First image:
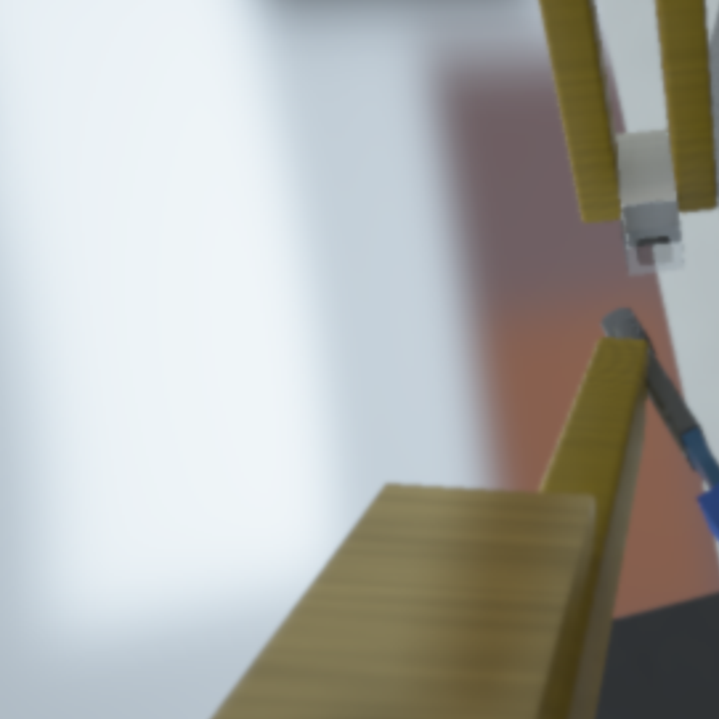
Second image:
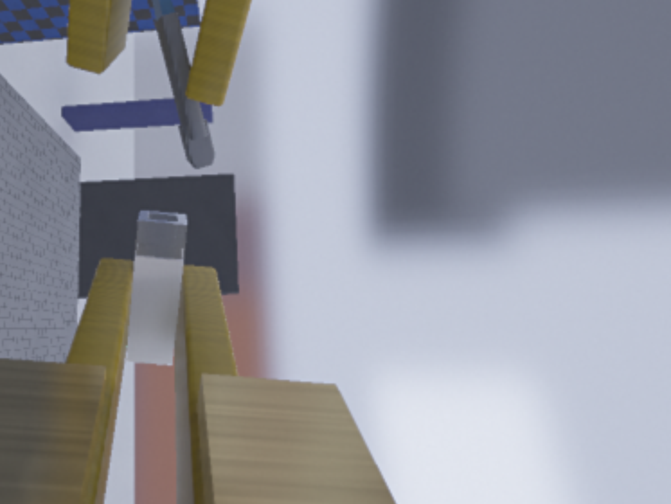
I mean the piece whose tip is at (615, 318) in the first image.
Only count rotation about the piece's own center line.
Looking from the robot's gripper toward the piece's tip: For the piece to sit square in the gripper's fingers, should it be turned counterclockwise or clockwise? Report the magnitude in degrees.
17° clockwise
